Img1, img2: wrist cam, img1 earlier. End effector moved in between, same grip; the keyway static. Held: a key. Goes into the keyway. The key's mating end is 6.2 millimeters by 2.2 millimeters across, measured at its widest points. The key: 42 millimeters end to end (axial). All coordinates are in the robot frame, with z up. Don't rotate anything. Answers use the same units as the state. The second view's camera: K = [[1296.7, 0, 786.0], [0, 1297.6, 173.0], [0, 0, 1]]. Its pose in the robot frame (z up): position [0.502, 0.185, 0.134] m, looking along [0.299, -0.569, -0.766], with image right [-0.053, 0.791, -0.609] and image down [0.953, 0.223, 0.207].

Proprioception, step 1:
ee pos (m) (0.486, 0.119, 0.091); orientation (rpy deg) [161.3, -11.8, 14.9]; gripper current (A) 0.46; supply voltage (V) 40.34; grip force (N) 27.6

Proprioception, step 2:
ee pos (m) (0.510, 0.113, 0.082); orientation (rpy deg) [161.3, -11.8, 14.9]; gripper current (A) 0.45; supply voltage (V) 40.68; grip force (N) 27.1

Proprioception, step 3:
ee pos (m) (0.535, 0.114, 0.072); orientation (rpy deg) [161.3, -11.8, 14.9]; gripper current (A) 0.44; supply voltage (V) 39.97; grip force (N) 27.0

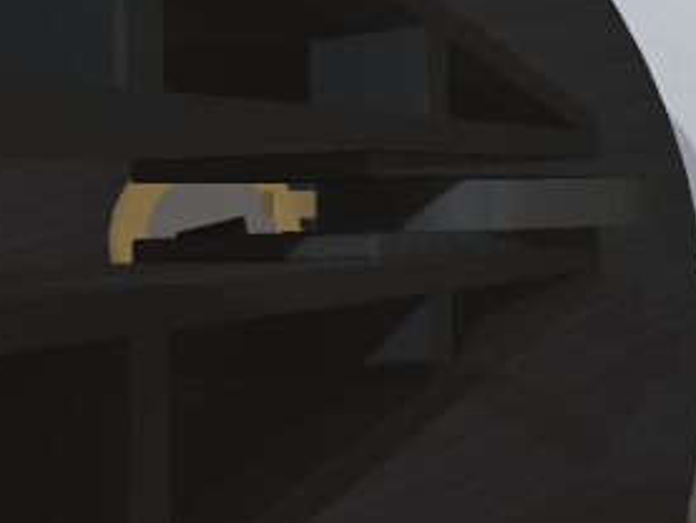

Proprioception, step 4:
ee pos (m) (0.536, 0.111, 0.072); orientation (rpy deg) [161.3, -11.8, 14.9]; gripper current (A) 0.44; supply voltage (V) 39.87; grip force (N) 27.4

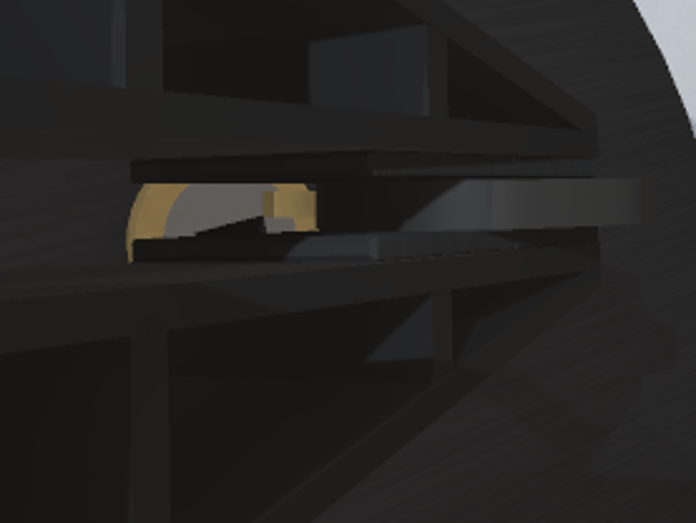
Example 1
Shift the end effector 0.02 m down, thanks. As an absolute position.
(0.536, 0.111, 0.052)
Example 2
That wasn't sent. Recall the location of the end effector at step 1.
(0.486, 0.119, 0.091)
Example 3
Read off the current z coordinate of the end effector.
0.072
